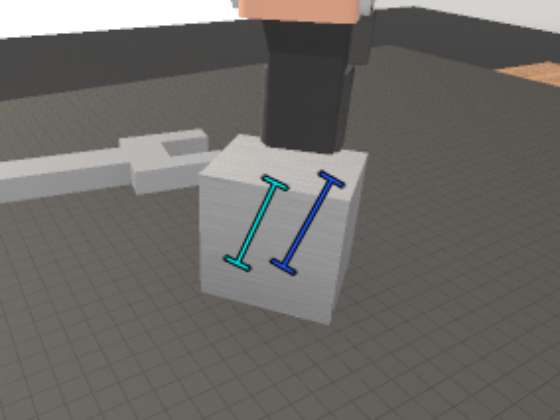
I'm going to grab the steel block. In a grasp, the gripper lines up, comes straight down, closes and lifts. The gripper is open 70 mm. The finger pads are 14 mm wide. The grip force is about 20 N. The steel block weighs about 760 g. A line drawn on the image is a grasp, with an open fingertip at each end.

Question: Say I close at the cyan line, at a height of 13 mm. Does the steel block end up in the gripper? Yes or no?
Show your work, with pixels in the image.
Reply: Open fingertips: (237, 263) and (275, 182)
Way in: a finger hits the steel block at (259, 186).
Answer: No
